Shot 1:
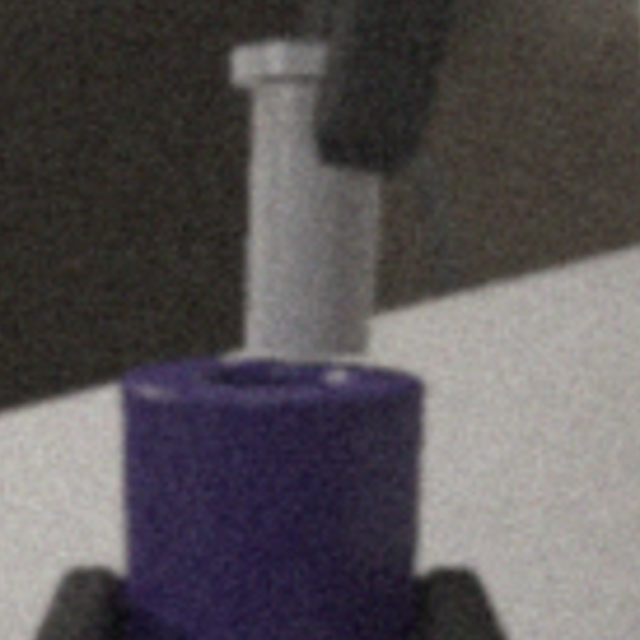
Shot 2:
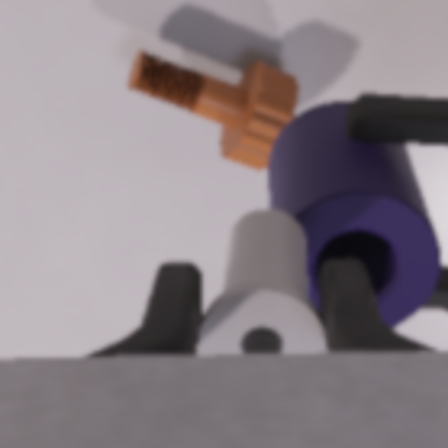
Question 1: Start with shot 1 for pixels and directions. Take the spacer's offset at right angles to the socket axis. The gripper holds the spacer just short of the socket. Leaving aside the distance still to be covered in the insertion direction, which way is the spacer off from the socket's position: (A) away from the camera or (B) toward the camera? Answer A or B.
A
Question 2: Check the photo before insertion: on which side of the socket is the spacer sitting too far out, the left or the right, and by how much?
The right, 3 mm
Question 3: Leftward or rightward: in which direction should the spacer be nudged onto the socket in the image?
Leftward
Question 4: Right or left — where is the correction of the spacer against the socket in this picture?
Left
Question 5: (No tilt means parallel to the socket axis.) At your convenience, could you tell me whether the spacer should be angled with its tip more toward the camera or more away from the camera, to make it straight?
Away
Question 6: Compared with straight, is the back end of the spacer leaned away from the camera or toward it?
Away from the camera
